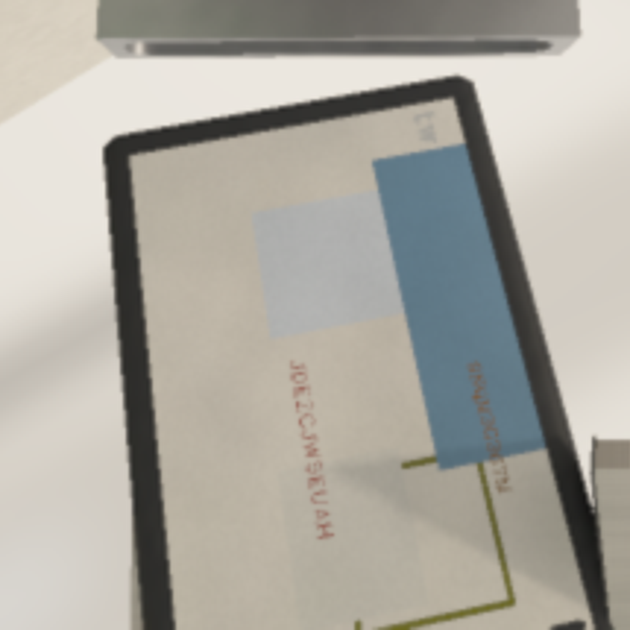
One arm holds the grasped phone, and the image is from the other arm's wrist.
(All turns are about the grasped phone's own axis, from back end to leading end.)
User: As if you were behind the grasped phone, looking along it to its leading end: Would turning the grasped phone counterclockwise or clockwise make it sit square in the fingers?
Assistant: counterclockwise

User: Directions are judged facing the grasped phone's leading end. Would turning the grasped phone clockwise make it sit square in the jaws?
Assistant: yes

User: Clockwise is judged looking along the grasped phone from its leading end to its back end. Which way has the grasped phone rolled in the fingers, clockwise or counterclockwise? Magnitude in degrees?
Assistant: counterclockwise, 16.0°
